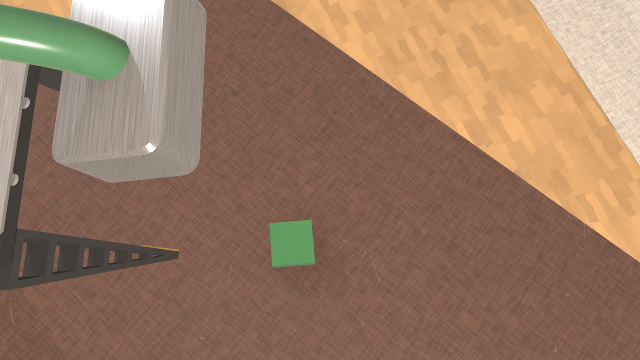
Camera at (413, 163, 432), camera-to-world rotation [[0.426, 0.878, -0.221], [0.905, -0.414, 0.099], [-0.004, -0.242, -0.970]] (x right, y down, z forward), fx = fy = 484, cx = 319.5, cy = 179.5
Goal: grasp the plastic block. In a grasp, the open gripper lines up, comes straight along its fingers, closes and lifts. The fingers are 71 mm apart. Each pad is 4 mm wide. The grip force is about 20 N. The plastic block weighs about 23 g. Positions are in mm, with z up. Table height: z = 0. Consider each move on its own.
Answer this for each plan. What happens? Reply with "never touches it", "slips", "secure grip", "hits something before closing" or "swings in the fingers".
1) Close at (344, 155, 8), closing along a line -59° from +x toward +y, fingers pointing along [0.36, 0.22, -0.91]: slips
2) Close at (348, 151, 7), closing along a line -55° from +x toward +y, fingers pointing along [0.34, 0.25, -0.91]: slips
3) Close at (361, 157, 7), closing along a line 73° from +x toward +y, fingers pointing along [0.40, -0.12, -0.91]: secure grip
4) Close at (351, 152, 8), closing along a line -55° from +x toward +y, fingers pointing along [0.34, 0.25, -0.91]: slips
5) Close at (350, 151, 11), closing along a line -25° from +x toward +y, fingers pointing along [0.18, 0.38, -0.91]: secure grip
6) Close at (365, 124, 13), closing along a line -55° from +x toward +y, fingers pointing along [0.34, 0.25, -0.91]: hits something before closing
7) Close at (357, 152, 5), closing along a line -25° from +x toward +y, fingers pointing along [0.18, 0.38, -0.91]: secure grip
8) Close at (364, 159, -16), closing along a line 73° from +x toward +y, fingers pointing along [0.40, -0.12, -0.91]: hits something before closing
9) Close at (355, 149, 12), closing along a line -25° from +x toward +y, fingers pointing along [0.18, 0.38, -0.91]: secure grip
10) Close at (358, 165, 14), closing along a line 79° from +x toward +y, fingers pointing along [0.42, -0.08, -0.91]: secure grip
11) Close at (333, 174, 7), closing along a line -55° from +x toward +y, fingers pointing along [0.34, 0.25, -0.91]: hits something before closing
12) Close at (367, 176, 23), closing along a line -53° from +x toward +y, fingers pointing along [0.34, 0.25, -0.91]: never touches it
